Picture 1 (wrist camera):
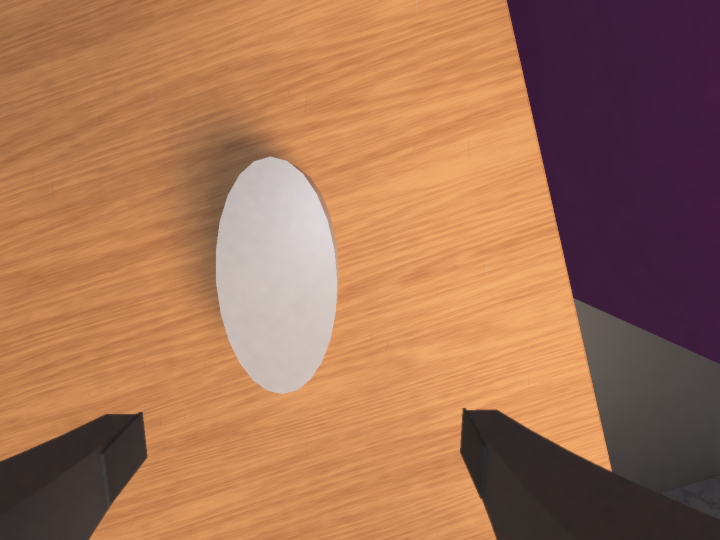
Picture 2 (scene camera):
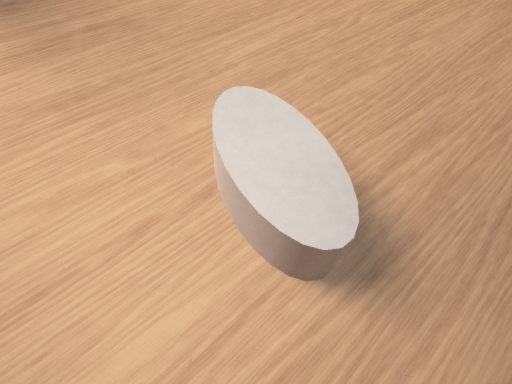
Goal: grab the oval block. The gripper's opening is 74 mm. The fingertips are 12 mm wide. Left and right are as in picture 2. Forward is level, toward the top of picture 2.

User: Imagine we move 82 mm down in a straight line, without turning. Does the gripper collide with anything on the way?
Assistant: No.
